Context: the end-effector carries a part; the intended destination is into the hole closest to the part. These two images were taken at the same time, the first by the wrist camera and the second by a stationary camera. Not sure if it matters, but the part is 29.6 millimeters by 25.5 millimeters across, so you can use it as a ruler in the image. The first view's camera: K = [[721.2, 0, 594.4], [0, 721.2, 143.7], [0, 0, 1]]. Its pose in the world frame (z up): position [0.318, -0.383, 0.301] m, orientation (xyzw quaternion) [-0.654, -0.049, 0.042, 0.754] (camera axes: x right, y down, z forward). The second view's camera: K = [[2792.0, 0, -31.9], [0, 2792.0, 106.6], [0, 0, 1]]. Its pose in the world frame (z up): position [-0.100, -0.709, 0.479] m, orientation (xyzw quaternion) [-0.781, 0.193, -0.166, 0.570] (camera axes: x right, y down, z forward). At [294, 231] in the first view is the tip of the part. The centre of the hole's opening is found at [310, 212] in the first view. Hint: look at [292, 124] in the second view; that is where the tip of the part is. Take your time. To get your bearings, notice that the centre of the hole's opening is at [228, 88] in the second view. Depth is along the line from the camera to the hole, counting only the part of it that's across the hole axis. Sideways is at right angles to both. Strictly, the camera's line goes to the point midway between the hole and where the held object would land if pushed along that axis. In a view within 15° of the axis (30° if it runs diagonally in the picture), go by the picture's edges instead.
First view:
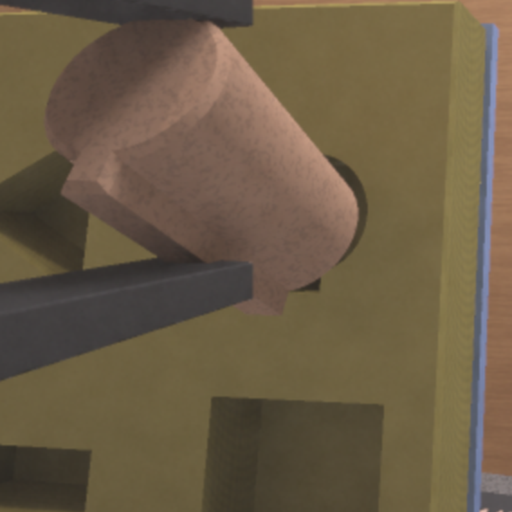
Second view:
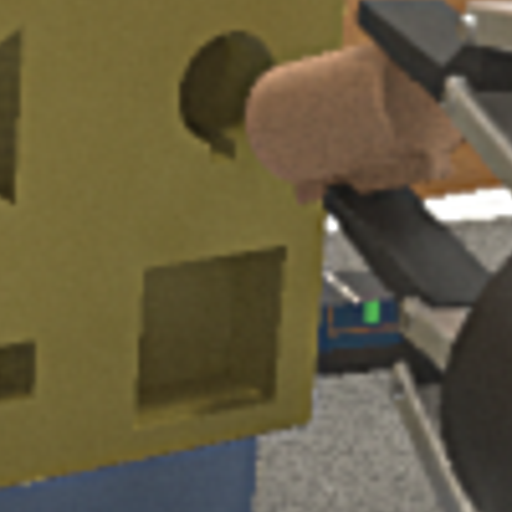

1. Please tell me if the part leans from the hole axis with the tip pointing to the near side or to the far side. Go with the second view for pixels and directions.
far side
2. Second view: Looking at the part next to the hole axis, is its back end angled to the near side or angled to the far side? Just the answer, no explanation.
near side
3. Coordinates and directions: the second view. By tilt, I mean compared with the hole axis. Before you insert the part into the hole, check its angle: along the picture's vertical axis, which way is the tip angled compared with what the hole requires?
Down
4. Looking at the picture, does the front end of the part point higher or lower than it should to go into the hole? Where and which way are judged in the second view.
lower
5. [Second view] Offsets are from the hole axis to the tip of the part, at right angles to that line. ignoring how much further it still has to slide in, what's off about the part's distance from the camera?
it's too far
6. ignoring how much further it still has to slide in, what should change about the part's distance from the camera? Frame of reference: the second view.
make it closer
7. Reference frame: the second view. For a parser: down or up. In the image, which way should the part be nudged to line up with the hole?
up
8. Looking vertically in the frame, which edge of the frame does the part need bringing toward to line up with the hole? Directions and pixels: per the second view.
The top edge
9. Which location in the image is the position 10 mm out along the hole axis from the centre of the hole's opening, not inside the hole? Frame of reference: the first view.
[284, 210]
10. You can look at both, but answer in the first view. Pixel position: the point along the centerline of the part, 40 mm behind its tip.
[166, 111]
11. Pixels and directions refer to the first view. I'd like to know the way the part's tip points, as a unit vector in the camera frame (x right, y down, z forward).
[0.11, 0.53, 0.84]
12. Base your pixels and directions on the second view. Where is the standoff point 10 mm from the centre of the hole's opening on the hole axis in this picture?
[254, 101]
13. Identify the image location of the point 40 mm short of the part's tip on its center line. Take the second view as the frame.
[406, 98]
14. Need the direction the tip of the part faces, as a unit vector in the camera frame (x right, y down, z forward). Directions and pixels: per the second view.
[-0.46, 0.14, 0.87]
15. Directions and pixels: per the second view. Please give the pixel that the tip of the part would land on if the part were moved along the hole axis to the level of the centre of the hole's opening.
[249, 104]
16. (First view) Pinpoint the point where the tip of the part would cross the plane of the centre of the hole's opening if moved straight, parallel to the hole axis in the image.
[335, 232]
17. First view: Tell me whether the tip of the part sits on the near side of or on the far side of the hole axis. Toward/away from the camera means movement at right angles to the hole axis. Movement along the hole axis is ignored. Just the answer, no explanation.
near side
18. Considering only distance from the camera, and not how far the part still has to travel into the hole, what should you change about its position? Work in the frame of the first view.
Move it farther from the camera
